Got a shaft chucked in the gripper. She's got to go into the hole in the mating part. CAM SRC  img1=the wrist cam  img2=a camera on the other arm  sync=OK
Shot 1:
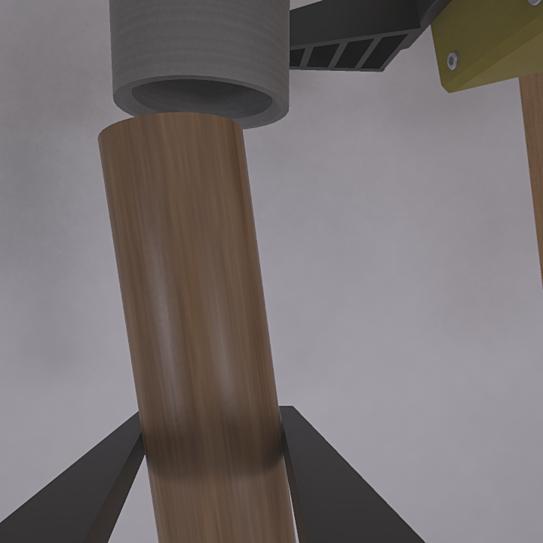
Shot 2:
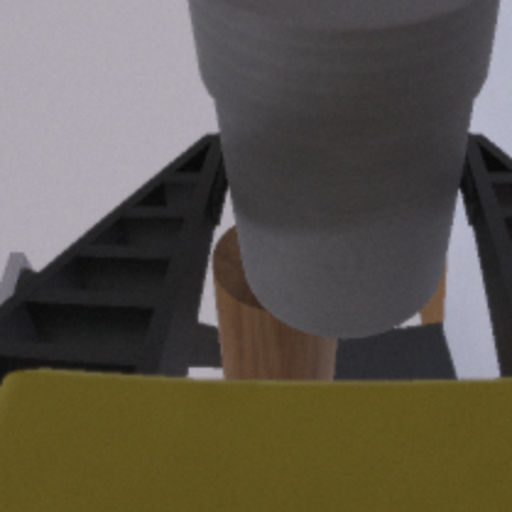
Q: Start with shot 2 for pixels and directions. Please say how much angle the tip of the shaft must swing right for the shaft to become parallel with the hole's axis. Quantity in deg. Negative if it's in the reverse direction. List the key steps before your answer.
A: Tip at [278, 259]
30 mm back along its center line: [278, 338]
If it were straight, that would be at [286, 326]
The difference has a component of 8.6 px left
At about 3.92 px/mm, that's 8.6 / 3.92 = 2.2 mm
Its rear end leans asin(2.2 / 30) = 4° that way, so its tip points right
Answer: -4
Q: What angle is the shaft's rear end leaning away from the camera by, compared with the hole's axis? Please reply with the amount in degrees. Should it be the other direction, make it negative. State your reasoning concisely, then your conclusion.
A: Tip at [278, 259]
30 mm back along its center line: [278, 338]
If it were straight, that would be at [286, 326]
The difference has a component of 12.1 px toward the camera
At about 3.37 px/mm, that's 12.1 / 3.37 = 3.6 mm
Its rear end leans asin(3.6 / 30) = 7° that way, so its tip points away from the camera
Answer: -7
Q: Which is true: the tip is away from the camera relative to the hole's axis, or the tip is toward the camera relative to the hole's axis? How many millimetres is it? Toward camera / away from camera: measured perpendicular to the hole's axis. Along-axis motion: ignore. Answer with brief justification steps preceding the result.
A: Shot 2: tip at [278, 259], hole at [344, 250]
Shot 1: tip at [173, 138], hole at [204, 108]
Let g be the gap along the axis, d the offset away from shot 2's camera, and s the offset to the right in shot 2
s ≈ -14.3 mm
In shot 2 it looks 2.1 mm out along the axis: 0.59 g - 0.8 d - 0.06 s = 2.1
In shot 1 it looks 6.2 mm out along the axis: 0.96 g + 0.28 s = 6.2
Solving: g = 10.6 mm, d = 6.3 mm
Answer: away, 6.3 mm
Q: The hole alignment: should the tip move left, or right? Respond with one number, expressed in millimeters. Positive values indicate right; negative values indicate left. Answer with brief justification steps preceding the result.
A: Tip at [278, 259], hole at [344, 250]
Gap along the axis ≈ 10.7 mm
Pushed straight in, it lands at [274, 229]
Its miss has a component of 68.2 px left
Scale that way ≈ 4.78 px/mm
Offset = 68.2 / 4.78 = 14.3 mm
Answer: 14.3
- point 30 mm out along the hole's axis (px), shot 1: [206, 230]
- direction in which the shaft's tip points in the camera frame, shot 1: [-0.13, -0.99, -0.06]
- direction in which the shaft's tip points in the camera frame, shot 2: [0.06, -0.77, -0.64]
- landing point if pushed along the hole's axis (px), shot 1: [172, 86]
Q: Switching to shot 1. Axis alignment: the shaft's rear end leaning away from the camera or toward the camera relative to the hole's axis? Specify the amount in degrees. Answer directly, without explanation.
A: toward, 5 deg
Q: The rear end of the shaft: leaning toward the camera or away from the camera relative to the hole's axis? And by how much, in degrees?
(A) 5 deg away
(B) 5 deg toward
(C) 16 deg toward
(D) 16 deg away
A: B
